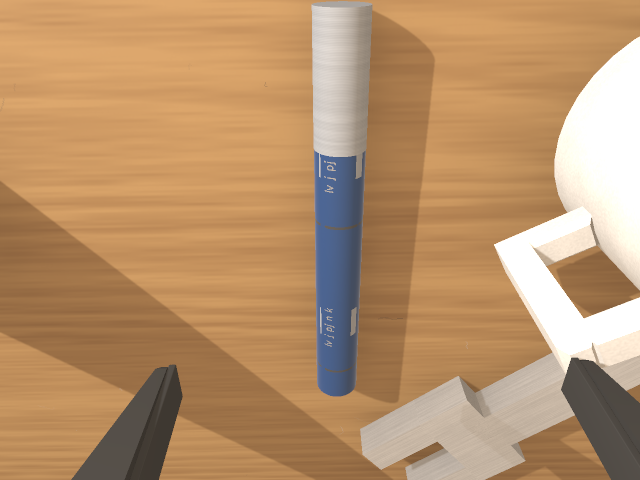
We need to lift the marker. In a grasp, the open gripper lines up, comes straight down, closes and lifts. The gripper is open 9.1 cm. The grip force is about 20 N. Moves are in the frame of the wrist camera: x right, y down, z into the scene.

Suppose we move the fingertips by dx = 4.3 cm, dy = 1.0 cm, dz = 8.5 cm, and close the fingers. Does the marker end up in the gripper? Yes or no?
No

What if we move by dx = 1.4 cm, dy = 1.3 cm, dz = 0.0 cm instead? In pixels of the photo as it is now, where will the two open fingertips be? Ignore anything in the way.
(239, 435) and (624, 428)
